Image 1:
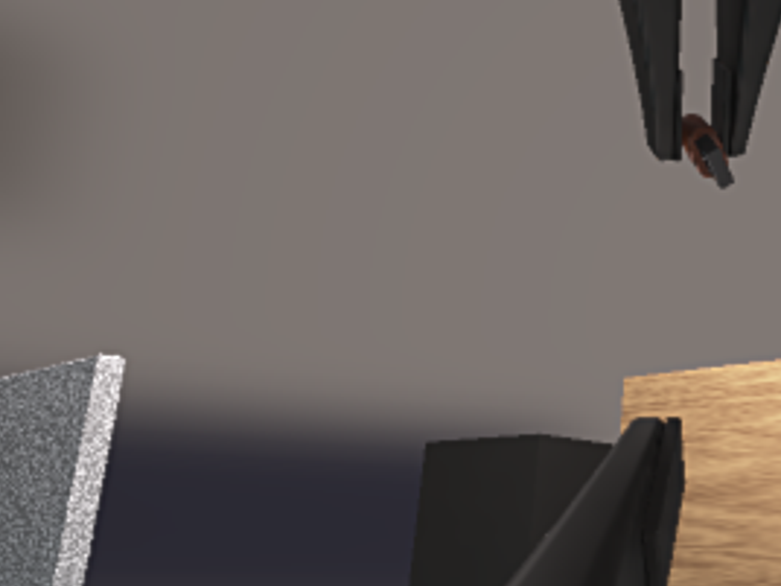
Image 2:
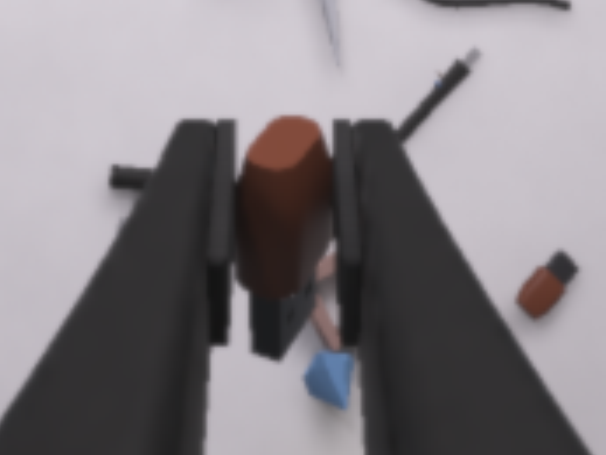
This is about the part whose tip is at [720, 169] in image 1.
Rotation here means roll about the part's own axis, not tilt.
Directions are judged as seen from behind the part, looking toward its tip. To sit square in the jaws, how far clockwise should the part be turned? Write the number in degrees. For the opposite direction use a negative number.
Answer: -26
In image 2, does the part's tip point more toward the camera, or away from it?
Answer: Away
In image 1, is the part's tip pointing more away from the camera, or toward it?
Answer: Toward
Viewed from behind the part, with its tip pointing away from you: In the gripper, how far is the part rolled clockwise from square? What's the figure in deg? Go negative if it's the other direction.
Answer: +26
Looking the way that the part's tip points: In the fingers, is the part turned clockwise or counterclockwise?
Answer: Clockwise
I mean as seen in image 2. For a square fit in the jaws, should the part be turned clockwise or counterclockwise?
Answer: Counterclockwise
